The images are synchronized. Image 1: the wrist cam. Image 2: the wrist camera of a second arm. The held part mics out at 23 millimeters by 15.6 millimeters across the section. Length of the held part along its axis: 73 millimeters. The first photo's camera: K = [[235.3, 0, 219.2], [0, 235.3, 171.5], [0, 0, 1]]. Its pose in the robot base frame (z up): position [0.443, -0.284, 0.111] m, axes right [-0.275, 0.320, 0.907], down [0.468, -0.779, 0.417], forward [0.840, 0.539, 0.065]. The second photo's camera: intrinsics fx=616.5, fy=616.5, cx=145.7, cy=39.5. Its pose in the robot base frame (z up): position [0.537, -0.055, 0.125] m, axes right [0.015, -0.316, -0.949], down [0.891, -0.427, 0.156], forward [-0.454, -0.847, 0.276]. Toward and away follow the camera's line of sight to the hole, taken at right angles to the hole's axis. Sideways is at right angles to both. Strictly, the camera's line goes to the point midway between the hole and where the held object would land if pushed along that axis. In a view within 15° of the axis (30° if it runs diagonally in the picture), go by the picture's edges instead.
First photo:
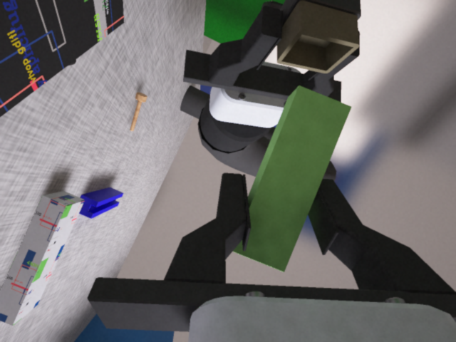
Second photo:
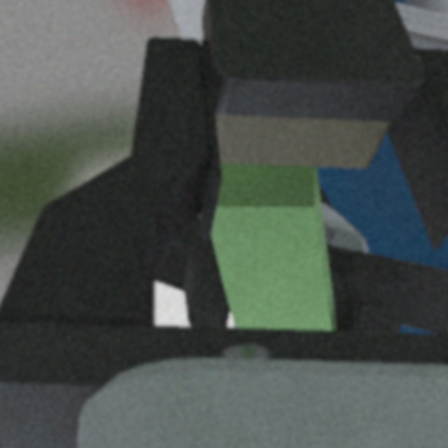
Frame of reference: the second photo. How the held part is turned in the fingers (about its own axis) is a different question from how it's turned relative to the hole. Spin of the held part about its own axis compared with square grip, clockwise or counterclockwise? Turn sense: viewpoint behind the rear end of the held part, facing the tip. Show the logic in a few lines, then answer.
Across its tip, its midline runs from (209, 180) to (314, 179)
Square in the fingers, that would run from (209, 182) to (314, 178)
So it's rolled about 2° counterclockwise
Answer: counterclockwise

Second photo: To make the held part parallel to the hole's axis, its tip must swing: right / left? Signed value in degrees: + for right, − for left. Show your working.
Tip at (260, 180)
50 mm back along its center line: (287, 324)
If it were straight, that would be at (228, 281)
The difference has a component of 68.0 px right
At about 3.92 px/mm, that's 68.0 / 3.92 = 17.3 mm
Its rear end leans asin(17.3 / 50) = 20° that way, so its tip points left
Answer: 20

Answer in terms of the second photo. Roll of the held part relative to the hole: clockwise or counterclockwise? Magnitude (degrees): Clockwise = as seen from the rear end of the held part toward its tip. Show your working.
Across its tip, its midline runs from (209, 180) to (314, 179)
Matched to the hole, that would run from (208, 187) to (313, 172)
So it's rolled about 11° counterclockwise
Answer: 11° counterclockwise

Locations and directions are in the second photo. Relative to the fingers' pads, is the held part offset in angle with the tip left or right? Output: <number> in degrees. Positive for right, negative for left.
-19

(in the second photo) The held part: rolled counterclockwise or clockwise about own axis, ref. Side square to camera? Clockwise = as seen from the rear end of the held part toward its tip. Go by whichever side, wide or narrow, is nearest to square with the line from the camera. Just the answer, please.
counterclockwise

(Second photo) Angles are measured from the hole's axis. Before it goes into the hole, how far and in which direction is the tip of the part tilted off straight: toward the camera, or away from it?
8° away from the camera

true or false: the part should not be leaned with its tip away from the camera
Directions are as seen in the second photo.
true

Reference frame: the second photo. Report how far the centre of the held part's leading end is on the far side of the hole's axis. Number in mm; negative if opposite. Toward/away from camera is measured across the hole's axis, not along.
1.9

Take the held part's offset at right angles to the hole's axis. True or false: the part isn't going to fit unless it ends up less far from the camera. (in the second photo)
True

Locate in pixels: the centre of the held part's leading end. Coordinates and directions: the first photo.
(317, 101)

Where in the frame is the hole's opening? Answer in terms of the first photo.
(315, 54)

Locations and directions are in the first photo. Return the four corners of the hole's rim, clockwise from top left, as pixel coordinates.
(301, 34), (353, 47), (326, 71), (281, 61)

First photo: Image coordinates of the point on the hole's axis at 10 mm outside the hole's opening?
(315, 74)

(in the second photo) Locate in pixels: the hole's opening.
(280, 116)

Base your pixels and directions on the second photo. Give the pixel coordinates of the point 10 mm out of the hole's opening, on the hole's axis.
(270, 147)

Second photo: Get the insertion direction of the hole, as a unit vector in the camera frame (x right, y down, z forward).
[0.05, -0.72, -0.70]

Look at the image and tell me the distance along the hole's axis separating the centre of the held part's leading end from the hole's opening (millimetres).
24.4

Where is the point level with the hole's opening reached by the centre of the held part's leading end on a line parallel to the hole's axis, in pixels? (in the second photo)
(283, 109)

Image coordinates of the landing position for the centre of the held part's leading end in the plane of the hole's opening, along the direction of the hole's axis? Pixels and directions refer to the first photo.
(316, 51)
